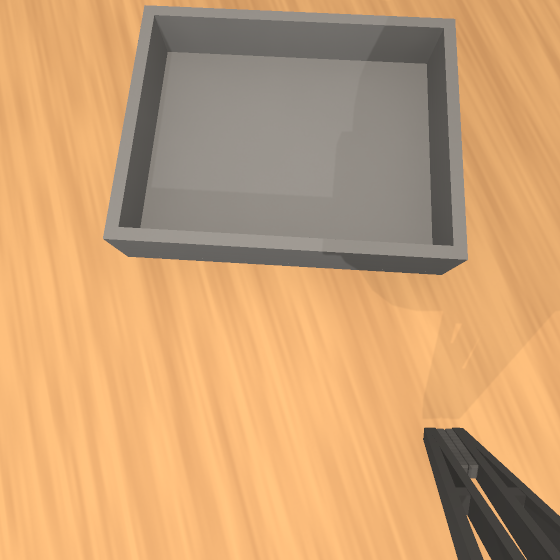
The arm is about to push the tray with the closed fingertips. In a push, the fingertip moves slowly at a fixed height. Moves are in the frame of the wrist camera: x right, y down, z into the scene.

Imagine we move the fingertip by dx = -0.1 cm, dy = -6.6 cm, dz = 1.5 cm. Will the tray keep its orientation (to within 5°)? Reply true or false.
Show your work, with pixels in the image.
The push goes from [443, 433] to [418, 217].
In the image, it goes mostly up.
The center of mass is at [290, 144].
The push's line passes right of the center of mass.
Pushing up, right of the center of mass, turns it counterclockwise.
Answer: false

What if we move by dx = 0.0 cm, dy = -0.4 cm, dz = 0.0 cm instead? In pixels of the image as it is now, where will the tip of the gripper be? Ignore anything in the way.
[443, 419]

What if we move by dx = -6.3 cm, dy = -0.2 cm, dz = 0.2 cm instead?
[229, 424]
